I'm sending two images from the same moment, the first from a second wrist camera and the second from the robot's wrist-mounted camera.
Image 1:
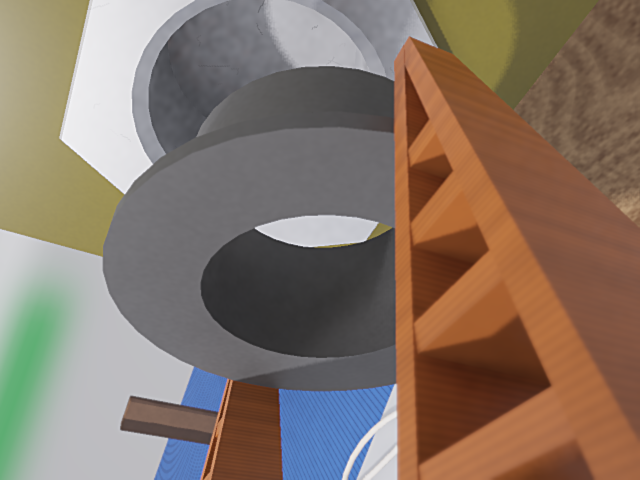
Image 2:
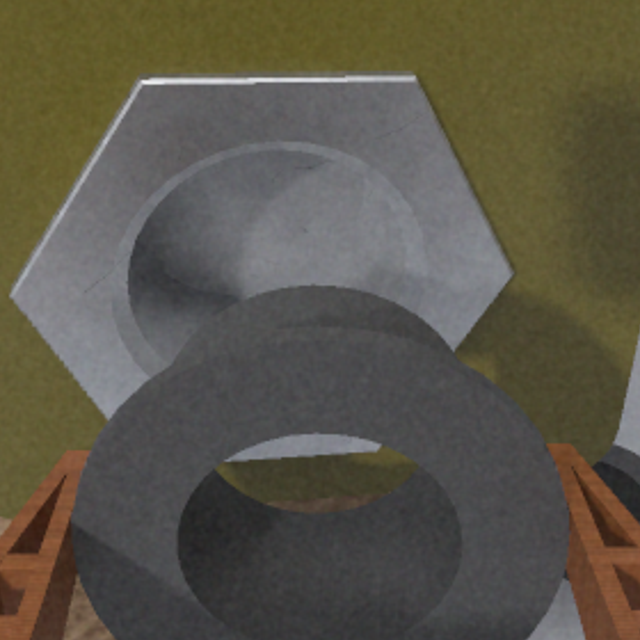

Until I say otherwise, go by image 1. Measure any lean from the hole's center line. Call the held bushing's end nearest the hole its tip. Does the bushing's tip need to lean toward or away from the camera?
It needs to lean away from the camera.
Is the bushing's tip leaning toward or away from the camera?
It's leaning toward the camera.
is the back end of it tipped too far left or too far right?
left
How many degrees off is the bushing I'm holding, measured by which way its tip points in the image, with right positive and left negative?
5°
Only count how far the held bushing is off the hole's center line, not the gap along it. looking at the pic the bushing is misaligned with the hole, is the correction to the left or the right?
to the left
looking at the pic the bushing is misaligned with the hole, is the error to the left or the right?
to the right
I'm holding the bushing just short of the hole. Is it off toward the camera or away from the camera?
It's off away from the camera.
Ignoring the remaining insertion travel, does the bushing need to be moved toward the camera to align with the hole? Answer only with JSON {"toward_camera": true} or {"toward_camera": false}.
{"toward_camera": true}
